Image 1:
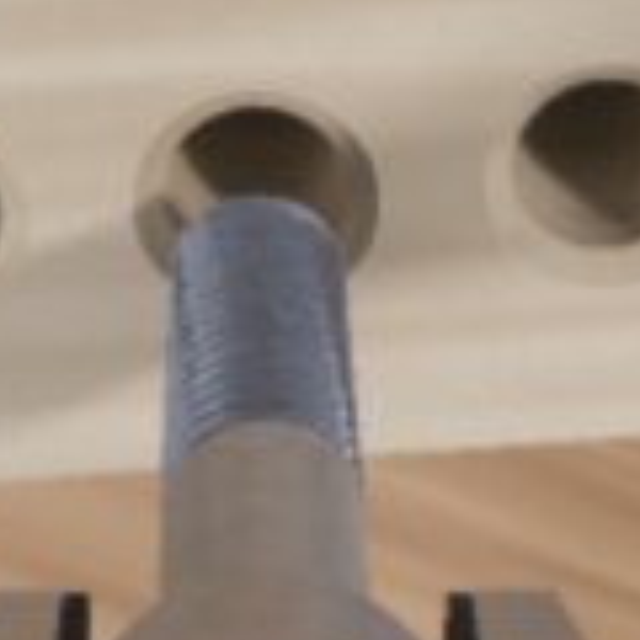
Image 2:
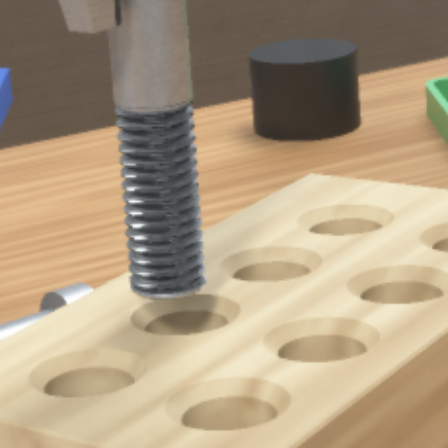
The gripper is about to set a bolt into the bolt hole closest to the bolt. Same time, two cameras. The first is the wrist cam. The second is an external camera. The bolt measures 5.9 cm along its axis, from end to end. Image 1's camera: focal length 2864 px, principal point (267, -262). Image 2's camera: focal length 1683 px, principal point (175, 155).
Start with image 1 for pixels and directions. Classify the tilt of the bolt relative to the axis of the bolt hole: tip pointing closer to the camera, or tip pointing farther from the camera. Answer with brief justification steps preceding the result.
Tip at (257, 271)
30 mm back along its center line: (261, 512)
If it were straight, that would be at (255, 524)
The difference has a component of 12.2 px closer to the camera
At about 15.15 px/mm, that's 12.2 / 15.15 = 0.8 mm
Its tail end leans asin(0.8 / 30) = 2° that way, so its tip points farther from the camera
=> Farther

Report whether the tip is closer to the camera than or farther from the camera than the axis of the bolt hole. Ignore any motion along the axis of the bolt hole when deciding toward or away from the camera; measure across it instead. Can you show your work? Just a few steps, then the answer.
Image 1: tip at (257, 271), bolt hole at (255, 204)
Image 2: tip at (168, 286), bolt hole at (185, 313)
Let g be the gap along the axis, d the offset away from image 1's camera, and s the offset to the right in image 1
s ≈ 0.1 mm
In image 1 it looks 4.5 mm out along the axis: 0.46 g + 0.89 d = 4.5
In image 2 it looks 4.4 mm out along the axis: 0.93 g + 0.25 d - 0.27 s = 4.4
Solving: g = 3.9 mm, d = 3.0 mm
=> Farther

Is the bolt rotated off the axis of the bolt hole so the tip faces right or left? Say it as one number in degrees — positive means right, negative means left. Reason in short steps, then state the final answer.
Tip at (257, 271)
30 mm back along its center line: (261, 512)
If it were straight, that would be at (255, 524)
The difference has a component of 6.6 px right
At about 17.45 px/mm, that's 6.6 / 17.45 = 0.4 mm
Its tail end leans asin(0.4 / 30) = 1° that way, so its tip points left
=> -1
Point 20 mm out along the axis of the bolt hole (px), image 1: (254, 353)
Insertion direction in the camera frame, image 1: [0.00, -0.31, 0.95]
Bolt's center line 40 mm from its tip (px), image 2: (148, 32)
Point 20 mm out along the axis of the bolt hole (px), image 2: (174, 189)
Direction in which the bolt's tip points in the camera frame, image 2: [0.07, 0.95, 0.30]
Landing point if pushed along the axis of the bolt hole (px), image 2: (170, 310)
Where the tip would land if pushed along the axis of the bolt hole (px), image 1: (257, 243)

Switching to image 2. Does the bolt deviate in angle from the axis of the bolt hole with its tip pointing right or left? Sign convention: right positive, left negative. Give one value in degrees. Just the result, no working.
-1

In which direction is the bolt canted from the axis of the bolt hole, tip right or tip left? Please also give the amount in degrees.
Left, 1 deg
